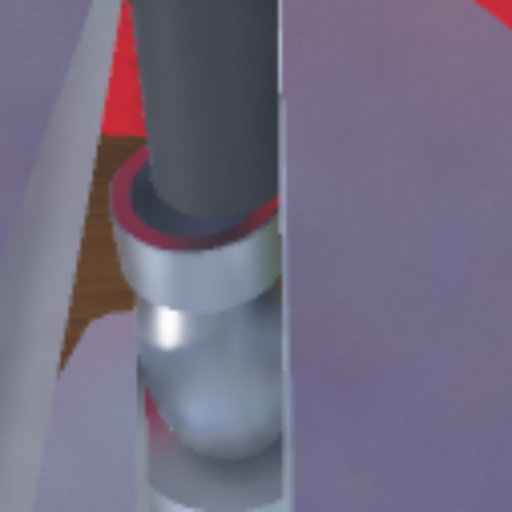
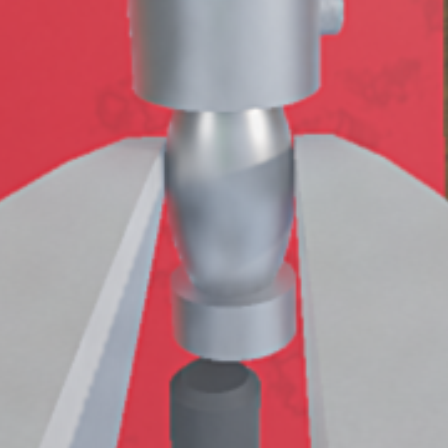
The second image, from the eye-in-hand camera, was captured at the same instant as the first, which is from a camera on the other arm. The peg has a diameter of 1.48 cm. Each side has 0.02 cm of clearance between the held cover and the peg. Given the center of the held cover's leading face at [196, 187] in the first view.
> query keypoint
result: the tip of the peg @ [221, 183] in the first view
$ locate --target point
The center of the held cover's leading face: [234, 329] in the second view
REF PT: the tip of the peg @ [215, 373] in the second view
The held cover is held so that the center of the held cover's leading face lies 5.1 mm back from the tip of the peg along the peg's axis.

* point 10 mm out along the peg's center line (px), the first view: [227, 249]
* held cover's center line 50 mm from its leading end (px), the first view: [238, 460]
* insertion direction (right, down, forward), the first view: [-0.05, -0.81, -0.59]
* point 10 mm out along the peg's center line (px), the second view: [215, 319]
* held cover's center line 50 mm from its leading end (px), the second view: [225, 26]
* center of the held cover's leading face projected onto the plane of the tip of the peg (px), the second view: [234, 356]
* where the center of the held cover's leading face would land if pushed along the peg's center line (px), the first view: [193, 153]

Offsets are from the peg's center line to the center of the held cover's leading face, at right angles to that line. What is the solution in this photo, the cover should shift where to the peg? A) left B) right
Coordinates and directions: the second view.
A

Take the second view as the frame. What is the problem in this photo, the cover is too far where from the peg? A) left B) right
B

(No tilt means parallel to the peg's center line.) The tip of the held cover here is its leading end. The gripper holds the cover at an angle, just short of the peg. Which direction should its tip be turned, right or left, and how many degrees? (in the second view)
Left, 1.9 degrees

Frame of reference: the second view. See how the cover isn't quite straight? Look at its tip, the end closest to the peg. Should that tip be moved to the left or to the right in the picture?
Left

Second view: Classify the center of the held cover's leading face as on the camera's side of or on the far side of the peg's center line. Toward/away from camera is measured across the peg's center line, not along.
far side

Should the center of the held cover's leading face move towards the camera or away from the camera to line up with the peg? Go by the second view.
towards

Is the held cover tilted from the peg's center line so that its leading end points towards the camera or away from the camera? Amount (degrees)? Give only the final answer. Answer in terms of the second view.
towards, 1.3°

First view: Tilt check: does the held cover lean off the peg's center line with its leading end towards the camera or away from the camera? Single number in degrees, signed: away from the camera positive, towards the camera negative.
-1.2

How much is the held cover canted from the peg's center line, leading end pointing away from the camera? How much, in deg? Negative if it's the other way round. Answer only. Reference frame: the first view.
-1.2
